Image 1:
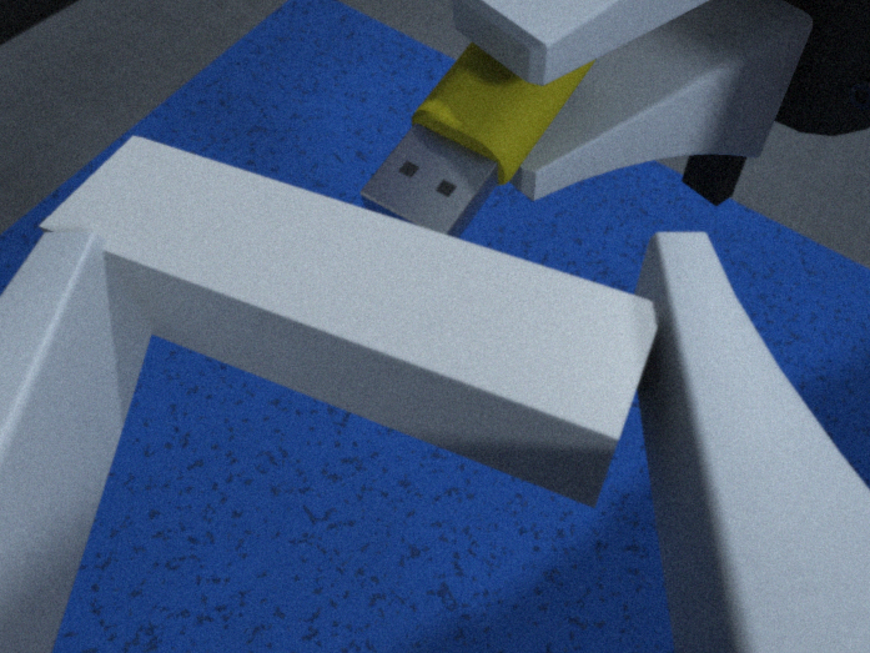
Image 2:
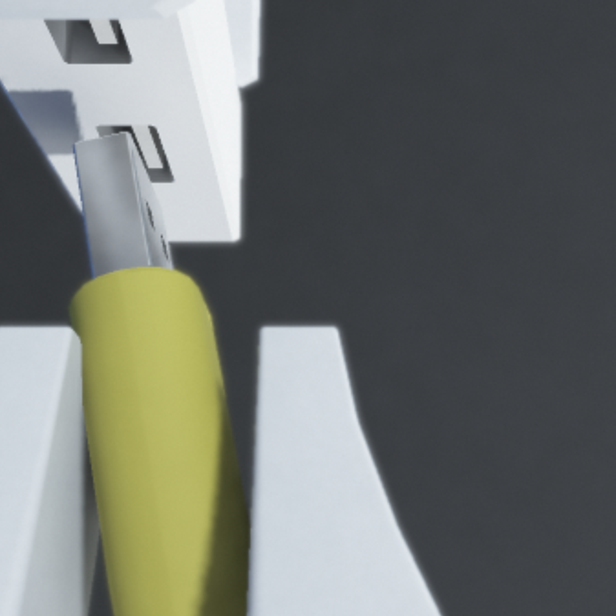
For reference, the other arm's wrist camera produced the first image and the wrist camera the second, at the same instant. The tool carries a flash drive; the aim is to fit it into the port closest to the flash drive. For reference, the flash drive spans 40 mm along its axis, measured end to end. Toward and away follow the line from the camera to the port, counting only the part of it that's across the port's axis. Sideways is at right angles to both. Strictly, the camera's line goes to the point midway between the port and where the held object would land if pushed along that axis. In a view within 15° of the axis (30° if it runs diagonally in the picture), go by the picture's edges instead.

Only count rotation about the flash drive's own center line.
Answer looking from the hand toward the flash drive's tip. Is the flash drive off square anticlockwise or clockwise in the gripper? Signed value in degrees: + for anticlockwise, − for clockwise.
4

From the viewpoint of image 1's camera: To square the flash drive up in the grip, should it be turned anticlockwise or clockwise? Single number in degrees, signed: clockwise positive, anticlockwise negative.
-4

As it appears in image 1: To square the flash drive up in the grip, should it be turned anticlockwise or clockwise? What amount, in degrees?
anticlockwise, 4 deg

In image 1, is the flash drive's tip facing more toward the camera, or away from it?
toward
